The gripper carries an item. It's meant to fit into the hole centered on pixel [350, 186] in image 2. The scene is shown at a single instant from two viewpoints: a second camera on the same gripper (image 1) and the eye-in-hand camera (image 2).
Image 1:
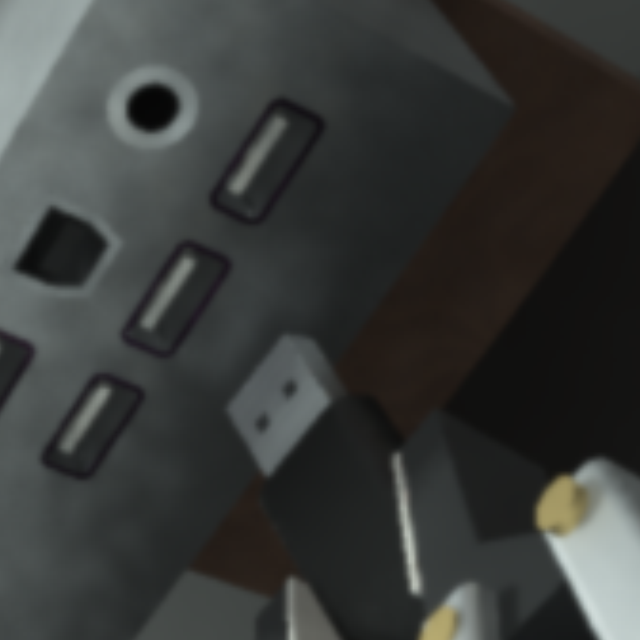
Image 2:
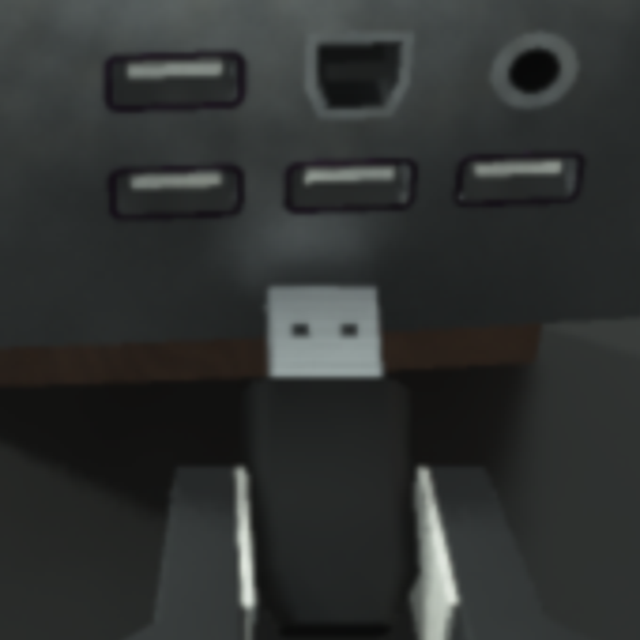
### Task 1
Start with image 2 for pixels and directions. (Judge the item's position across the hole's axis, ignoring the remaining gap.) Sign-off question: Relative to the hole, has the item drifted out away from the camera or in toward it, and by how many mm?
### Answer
Out away from the camera, 13 mm
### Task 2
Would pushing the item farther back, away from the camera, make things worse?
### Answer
Yes
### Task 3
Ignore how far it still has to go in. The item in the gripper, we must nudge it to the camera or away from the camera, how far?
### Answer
To the camera, 13 mm.
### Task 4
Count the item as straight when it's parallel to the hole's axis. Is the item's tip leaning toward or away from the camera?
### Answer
It's leaning toward the camera.
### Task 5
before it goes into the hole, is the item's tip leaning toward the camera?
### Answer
yes
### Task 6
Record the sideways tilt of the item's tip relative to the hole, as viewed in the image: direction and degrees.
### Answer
Right, 7°
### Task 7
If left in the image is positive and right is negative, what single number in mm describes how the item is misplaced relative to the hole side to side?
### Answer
+6 mm
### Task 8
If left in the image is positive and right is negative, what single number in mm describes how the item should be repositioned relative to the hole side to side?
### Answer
-6 mm
